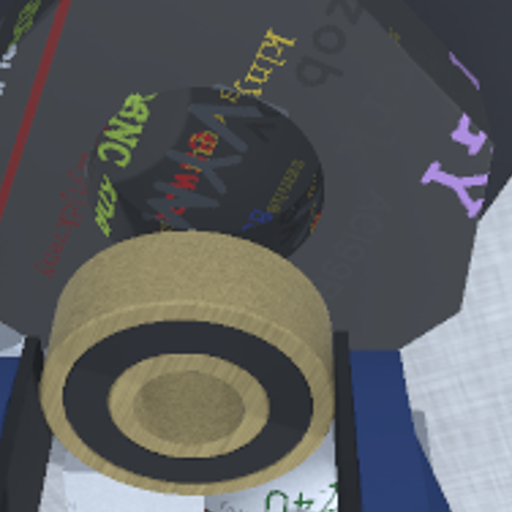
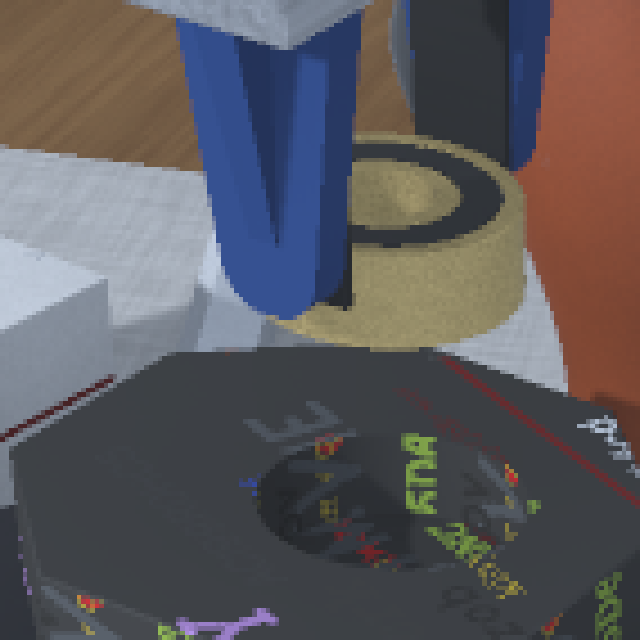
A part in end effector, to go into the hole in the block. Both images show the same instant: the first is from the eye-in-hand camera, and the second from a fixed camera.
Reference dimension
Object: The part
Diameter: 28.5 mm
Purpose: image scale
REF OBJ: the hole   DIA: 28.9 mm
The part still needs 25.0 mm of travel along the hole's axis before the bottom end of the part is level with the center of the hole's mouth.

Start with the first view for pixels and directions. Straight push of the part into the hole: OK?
Yes. It's lined up and straight, so push it straight in.
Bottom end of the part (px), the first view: x=194, y=337
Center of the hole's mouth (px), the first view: x=205, y=191
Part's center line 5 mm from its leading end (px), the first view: x=191, y=372
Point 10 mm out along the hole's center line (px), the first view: x=201, y=244
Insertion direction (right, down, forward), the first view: [-0.03, -0.70, 0.71]
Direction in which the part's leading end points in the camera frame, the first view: [-0.03, -0.70, 0.71]
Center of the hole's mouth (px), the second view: x=393, y=500
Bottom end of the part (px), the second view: x=385, y=283
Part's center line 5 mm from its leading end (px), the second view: x=384, y=238
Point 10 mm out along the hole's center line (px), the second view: x=390, y=415
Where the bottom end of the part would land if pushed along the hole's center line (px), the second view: x=393, y=500
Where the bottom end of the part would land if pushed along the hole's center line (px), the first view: x=205, y=191
